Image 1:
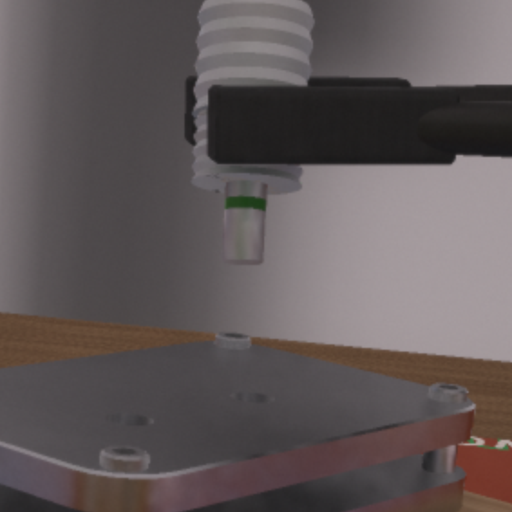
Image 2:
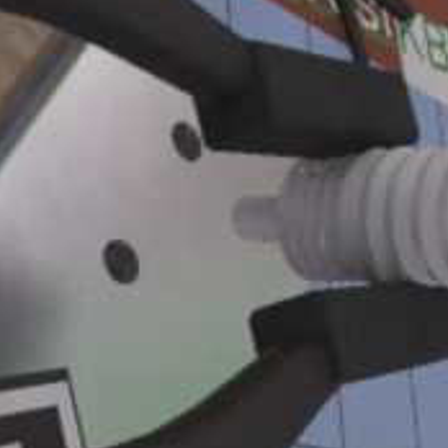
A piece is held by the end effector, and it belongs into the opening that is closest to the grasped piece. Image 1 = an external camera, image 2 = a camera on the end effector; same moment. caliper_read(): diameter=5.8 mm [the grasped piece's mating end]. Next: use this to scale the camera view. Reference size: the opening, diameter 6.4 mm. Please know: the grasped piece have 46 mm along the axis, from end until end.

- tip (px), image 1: [242, 262]
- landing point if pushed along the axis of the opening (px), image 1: [229, 396]
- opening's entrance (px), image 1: [253, 397]

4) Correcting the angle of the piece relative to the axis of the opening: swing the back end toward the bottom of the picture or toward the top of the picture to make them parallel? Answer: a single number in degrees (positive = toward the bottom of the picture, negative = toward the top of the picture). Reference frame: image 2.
-16

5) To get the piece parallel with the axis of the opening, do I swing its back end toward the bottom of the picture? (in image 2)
no
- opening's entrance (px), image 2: [121, 261]
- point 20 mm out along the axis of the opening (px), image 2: [233, 217]
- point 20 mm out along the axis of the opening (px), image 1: [266, 258]
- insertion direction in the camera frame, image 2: [-0.81, 0.29, 0.51]

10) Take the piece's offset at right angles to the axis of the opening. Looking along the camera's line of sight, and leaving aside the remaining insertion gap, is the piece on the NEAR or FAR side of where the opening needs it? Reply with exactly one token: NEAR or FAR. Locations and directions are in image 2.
FAR

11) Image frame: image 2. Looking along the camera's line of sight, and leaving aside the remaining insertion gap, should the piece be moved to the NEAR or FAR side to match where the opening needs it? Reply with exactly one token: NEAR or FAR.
NEAR
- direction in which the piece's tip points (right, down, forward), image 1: [-0.06, 1.00, -0.02]
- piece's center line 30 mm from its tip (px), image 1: [254, 48]
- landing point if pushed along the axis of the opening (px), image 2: [139, 260]
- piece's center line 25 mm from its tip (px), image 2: [414, 217]
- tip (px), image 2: [245, 218]

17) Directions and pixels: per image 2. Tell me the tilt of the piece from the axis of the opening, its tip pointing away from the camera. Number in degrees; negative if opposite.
4

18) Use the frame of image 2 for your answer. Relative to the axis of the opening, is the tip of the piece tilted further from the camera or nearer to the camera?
further
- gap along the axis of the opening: 19.2 mm

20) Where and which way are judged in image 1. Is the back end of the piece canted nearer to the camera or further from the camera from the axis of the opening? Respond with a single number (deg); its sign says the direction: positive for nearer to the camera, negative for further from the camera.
-16

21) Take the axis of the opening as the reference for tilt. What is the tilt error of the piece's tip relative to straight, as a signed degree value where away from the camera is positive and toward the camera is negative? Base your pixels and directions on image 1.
-16°
